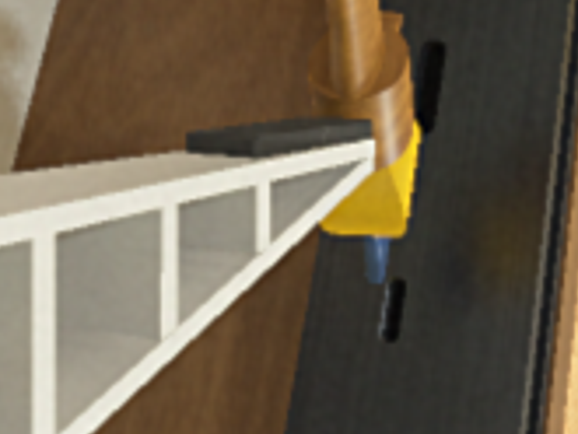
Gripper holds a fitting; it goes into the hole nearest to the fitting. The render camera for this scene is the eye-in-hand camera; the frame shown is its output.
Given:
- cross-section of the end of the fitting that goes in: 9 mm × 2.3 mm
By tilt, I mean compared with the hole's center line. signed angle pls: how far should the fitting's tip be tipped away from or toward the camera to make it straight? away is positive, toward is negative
-3°
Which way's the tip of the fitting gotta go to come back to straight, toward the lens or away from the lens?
Toward
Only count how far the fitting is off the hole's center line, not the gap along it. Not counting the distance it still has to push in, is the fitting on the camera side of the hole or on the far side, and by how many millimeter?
On the camera side, 1.3 mm.
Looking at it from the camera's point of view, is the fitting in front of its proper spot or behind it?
front
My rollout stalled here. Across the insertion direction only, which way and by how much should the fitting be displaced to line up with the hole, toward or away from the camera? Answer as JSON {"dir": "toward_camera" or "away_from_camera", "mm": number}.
{"dir": "away_from_camera", "mm": 1.3}
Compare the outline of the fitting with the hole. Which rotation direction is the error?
Counterclockwise
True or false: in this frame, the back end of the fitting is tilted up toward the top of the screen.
True
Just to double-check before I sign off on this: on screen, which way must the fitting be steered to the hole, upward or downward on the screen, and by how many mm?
Downward, 5.9 mm
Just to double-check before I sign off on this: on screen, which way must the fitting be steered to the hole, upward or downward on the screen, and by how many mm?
Downward, 5.9 mm
